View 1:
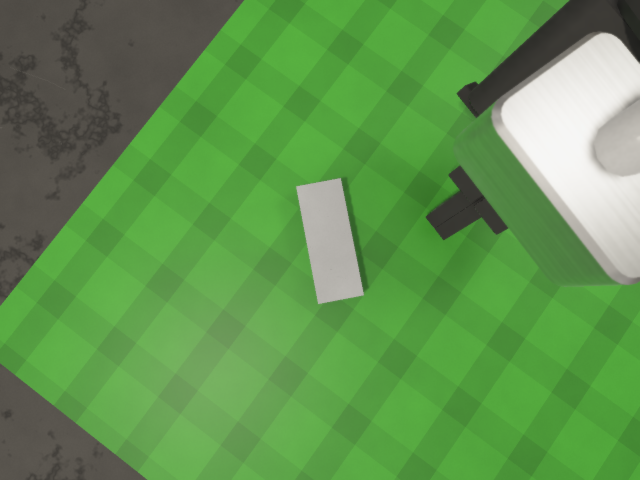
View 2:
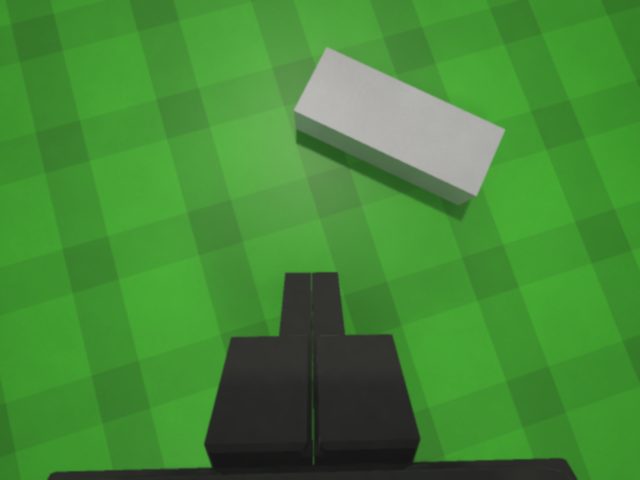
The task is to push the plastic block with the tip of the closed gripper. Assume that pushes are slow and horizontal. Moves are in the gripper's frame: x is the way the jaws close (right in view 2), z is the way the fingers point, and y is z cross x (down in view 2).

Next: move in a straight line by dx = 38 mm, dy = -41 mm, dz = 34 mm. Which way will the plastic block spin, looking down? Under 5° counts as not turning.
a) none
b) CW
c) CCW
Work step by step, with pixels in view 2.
The push goes from [311, 294] to [418, 140].
In view 2, it goes mostly up.
The center of mass is at [395, 129].
The push's line passes right of the center of mass.
Pushing up, right of the center of mass, turns it counterclockwise.
Answer: c
